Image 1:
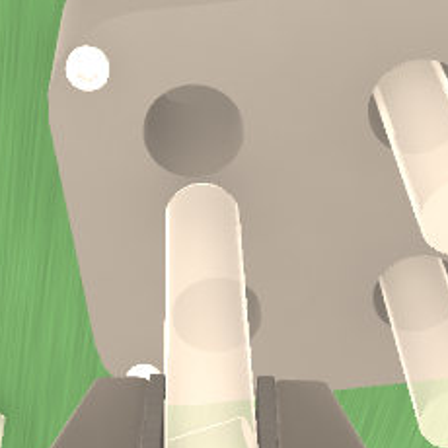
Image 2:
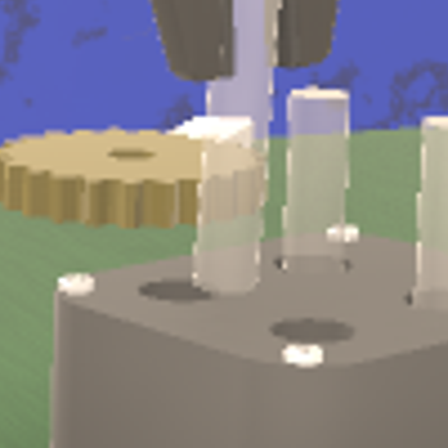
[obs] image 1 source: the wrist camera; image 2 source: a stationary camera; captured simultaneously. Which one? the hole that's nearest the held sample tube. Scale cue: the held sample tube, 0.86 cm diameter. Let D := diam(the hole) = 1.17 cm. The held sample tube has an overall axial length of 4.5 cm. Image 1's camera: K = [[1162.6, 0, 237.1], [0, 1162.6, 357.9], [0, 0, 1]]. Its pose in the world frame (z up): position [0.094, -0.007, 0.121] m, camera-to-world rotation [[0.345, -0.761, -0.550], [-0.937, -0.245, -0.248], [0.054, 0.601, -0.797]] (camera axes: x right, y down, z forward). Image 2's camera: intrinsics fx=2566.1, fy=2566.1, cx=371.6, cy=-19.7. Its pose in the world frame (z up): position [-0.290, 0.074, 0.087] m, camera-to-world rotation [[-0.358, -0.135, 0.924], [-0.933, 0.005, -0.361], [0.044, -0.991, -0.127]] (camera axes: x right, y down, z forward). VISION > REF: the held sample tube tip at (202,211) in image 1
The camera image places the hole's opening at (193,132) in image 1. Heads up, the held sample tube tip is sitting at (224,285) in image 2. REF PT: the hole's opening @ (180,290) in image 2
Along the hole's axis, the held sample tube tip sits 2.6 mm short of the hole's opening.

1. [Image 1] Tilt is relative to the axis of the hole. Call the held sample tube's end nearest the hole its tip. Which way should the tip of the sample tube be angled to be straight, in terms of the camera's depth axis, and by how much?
Away from the camera, 4°

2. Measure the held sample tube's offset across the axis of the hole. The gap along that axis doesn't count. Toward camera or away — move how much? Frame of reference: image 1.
8.9 mm toward the camera.

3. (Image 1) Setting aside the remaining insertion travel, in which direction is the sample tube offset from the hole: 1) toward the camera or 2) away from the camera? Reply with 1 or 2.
2

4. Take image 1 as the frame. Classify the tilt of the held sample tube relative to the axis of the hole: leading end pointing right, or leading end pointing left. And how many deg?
1 deg right
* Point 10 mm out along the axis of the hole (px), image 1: (195,173)
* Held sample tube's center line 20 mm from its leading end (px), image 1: (206,318)
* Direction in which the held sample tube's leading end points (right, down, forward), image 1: [-0.04, -0.66, 0.75]
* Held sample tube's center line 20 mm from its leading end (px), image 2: (235,141)
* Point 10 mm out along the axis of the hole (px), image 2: (182,219)
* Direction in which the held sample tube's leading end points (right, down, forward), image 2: [-0.08, 0.98, 0.19]
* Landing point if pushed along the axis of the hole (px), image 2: (224,304)
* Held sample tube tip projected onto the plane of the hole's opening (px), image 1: (201,200)
